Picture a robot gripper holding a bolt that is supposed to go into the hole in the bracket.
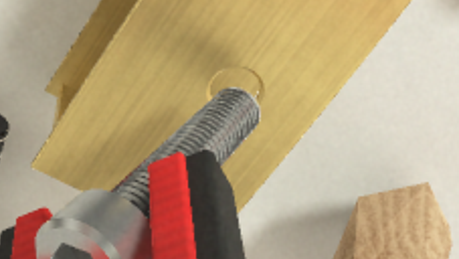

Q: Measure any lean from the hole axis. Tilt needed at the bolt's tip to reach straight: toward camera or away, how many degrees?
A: Toward, 11°

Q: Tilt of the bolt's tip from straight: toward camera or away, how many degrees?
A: Away, 11°

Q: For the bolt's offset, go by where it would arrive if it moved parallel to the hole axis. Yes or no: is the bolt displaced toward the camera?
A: Yes

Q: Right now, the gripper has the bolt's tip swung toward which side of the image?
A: Right
